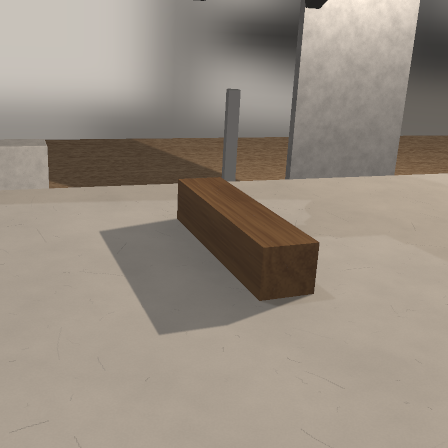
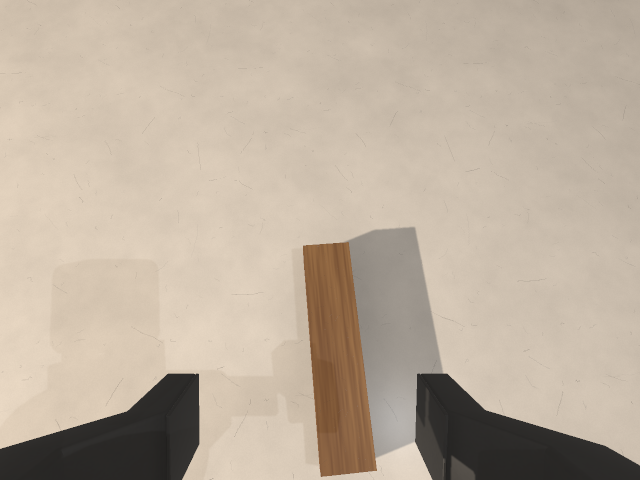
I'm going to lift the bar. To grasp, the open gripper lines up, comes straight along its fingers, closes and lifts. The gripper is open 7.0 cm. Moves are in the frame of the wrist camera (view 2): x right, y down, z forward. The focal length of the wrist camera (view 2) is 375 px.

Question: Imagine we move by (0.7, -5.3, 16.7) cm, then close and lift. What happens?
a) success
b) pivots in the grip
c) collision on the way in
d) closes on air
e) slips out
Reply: a

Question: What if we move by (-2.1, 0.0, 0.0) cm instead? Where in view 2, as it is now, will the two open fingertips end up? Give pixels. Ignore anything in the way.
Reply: (133, 408) and (351, 407)

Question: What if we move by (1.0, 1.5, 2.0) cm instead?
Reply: (244, 425) and (429, 424)

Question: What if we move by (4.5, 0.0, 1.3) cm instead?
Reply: (338, 391) and (531, 391)

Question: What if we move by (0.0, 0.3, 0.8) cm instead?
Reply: (207, 405) and (409, 405)

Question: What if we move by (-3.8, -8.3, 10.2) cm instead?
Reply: (190, 191) and (308, 192)
